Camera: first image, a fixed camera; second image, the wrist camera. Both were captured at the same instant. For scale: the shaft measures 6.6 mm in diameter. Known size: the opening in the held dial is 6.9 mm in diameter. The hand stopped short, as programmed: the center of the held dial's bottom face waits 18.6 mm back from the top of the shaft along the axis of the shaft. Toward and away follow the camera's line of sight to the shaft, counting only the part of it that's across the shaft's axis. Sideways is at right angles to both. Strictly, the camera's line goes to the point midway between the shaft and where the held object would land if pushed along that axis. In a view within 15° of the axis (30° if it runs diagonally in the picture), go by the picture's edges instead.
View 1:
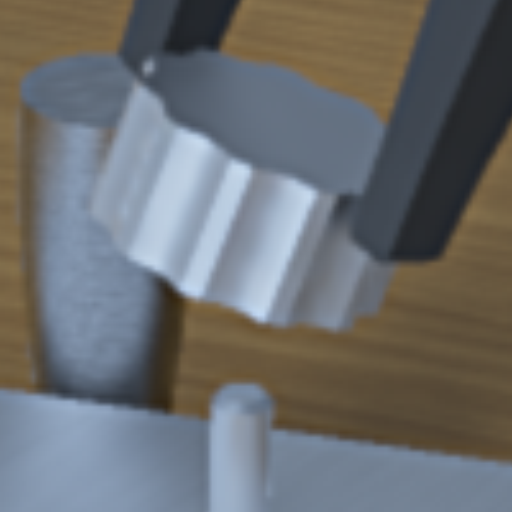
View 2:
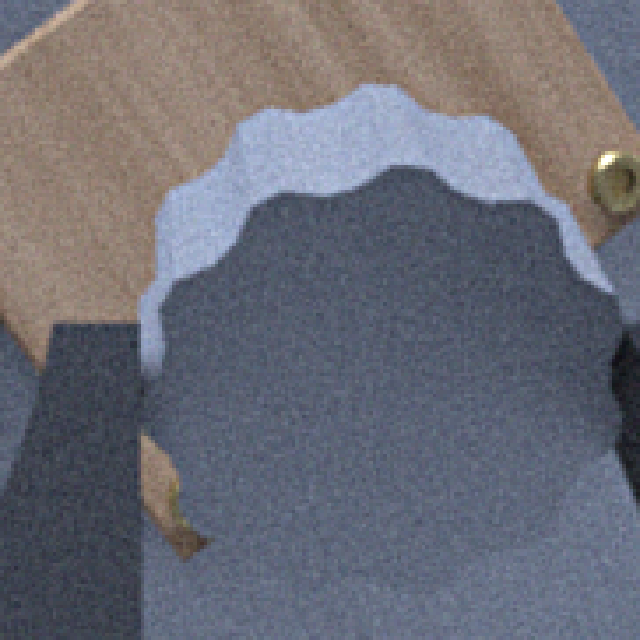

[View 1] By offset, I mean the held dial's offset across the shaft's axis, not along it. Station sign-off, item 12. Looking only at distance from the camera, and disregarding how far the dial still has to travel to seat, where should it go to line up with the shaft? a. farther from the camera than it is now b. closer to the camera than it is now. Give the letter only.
a

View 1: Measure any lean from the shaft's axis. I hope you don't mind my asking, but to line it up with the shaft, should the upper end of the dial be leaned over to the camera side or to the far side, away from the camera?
Camera side

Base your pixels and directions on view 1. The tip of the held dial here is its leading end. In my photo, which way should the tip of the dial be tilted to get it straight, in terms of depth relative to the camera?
Away from the camera

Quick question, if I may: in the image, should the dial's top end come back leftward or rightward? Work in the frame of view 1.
It should come back 18.6° leftward.

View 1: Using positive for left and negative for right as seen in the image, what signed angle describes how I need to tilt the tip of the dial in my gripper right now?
-18.6°
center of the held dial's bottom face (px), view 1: (233, 251)
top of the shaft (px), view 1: (242, 393)
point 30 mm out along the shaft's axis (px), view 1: (250, 139)
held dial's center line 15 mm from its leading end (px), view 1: (283, 127)
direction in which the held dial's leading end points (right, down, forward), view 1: [-0.31, 0.88, 0.35]
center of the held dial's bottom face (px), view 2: (358, 296)
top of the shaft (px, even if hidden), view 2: (315, 303)
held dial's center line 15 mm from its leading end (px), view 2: (382, 391)
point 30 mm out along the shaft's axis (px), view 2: (430, 369)
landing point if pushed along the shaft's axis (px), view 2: (295, 262)
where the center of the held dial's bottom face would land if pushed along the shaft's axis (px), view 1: (229, 408)

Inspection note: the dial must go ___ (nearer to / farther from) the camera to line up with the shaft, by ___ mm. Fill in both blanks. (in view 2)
Farther from, 3.3 mm

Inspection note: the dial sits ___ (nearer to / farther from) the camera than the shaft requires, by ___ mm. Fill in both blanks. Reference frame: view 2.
Nearer to, 3.3 mm
